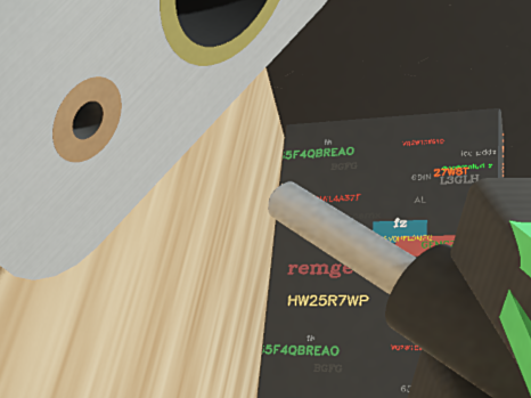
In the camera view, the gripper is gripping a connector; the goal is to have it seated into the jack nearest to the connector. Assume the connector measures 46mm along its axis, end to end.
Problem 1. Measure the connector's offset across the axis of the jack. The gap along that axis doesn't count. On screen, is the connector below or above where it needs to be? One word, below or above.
above

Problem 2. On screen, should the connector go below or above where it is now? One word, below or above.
below

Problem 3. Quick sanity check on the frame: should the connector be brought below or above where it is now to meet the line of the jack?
Below

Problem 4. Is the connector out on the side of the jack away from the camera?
Yes

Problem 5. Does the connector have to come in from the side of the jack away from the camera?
Yes

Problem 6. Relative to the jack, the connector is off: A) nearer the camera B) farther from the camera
B

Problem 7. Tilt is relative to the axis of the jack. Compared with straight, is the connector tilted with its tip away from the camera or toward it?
It's tilted with its tip away from the camera.

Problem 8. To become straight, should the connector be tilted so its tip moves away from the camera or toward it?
It should be tilted so its tip moves toward the camera.

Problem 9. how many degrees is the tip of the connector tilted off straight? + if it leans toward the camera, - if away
-3.9°

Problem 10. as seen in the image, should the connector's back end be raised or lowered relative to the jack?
it should be raised.

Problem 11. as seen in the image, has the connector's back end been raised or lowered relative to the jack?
it's been lowered.
